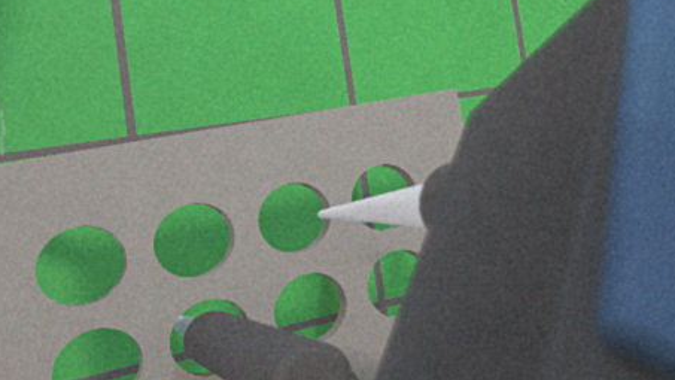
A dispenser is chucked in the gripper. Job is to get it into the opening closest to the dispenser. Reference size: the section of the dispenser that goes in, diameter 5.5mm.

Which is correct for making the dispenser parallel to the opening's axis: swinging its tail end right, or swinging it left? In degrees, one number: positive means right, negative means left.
0
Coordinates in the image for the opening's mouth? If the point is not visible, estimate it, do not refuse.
(295, 217)
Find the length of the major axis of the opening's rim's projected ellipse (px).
74 px
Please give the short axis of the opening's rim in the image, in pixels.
69 px
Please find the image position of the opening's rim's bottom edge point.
(292, 253)
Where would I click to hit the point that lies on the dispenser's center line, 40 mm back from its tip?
(414, 206)
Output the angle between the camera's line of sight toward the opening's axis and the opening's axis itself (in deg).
13 deg
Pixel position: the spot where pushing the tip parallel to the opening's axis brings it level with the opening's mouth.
(278, 218)
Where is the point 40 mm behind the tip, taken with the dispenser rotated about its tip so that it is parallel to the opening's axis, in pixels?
(413, 205)
